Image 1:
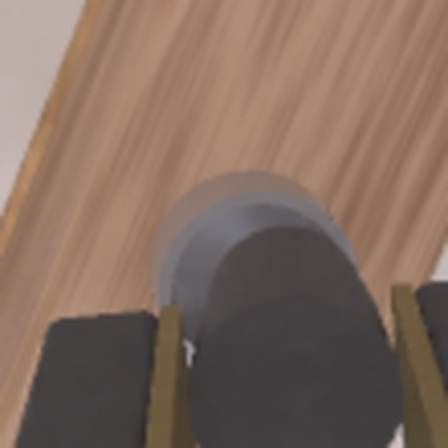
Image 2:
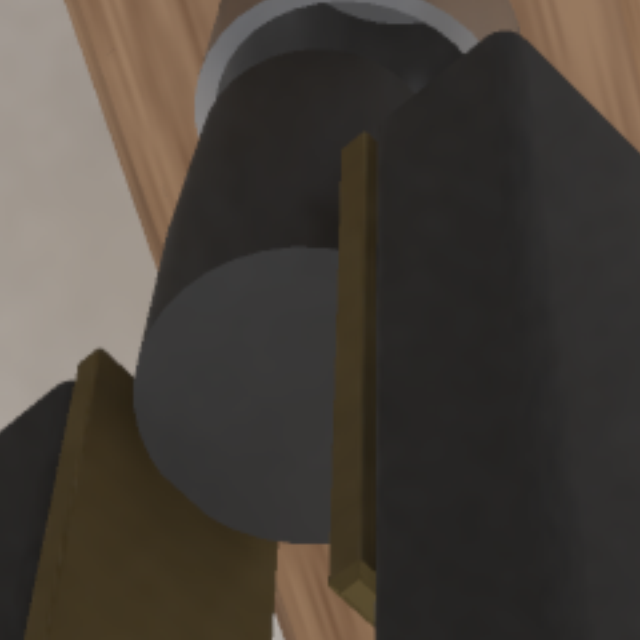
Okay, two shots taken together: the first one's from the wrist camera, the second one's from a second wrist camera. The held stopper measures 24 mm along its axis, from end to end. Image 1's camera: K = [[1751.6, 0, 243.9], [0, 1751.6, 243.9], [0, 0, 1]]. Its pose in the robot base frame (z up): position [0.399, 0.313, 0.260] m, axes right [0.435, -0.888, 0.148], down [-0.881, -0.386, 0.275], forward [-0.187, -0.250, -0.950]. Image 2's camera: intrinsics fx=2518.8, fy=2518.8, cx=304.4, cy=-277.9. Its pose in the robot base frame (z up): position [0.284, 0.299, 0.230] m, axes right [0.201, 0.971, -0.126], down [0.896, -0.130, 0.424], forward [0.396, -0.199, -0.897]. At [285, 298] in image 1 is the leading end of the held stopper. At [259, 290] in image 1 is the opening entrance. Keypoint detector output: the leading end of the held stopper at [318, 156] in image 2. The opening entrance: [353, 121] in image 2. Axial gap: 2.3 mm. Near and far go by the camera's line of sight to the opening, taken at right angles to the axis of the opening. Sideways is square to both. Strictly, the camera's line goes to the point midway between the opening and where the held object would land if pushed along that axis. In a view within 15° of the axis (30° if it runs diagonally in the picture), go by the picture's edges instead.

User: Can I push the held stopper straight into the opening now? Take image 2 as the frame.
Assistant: Not yet. Swing the held stopper's tail end 5° left and 7° away from the camera, pivoting on its leading end. Shift the held stopper 1.6 mm right and 1.4 mm towards the camera. Then slide it straight in.
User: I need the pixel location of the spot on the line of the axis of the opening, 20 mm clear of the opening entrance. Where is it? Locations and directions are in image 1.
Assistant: [297, 362]
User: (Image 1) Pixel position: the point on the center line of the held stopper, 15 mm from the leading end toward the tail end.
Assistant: [291, 356]
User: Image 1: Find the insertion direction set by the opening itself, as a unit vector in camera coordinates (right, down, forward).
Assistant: [-0.15, -0.27, 0.95]
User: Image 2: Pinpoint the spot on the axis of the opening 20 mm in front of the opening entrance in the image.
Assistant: [311, 337]
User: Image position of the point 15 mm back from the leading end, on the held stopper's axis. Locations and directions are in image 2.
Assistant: [312, 296]
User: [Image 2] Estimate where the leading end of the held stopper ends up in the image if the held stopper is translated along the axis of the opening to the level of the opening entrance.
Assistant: [323, 134]
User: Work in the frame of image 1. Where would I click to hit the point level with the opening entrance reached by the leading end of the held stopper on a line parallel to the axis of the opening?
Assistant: [281, 291]
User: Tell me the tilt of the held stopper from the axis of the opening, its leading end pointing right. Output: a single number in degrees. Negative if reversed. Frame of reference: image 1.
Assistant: +8
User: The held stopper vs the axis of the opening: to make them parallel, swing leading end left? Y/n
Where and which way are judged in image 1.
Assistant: yes
